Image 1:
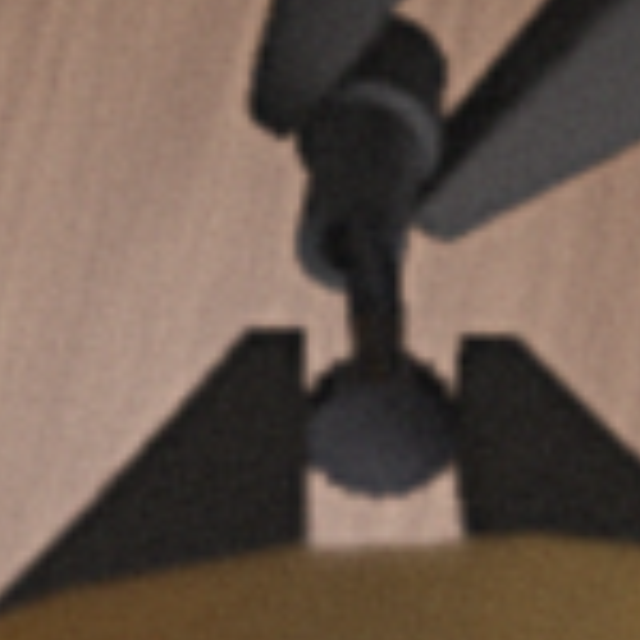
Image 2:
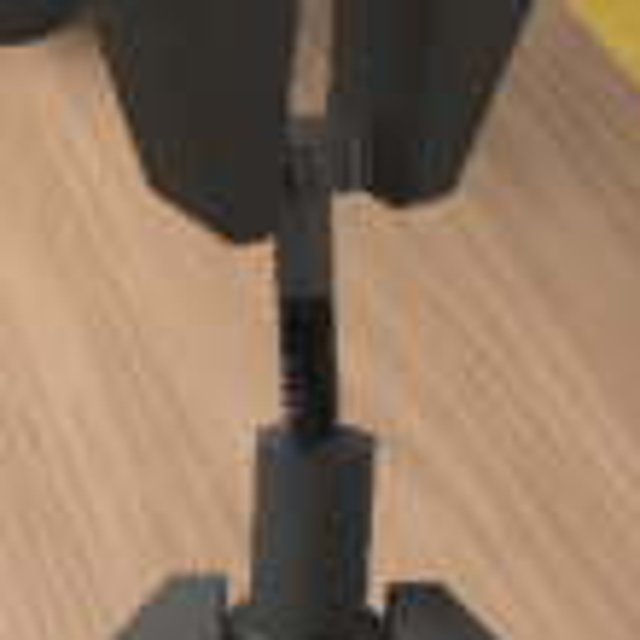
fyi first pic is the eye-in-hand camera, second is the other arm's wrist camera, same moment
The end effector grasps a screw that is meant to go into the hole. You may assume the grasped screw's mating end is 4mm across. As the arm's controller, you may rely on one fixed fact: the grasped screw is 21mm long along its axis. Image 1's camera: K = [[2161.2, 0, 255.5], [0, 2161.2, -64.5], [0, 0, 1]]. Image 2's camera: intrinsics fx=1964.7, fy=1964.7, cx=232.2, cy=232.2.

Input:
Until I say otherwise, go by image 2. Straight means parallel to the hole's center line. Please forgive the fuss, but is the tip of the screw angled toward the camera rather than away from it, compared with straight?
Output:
No
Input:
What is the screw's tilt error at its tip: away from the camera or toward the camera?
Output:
The tip is off by 3.8° away from the camera.
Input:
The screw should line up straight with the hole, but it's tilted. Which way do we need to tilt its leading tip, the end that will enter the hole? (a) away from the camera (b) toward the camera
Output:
b
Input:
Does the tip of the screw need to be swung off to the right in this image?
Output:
No.
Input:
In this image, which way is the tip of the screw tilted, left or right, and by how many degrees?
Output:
Right, 5.2 degrees
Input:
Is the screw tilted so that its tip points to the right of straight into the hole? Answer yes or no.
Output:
yes
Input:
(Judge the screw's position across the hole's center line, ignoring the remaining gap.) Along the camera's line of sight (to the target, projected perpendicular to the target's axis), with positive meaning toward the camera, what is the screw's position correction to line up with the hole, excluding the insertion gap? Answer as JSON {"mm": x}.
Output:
{"mm": -2.3}
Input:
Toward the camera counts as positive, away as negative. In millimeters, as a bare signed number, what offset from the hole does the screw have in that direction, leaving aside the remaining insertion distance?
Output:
2.3
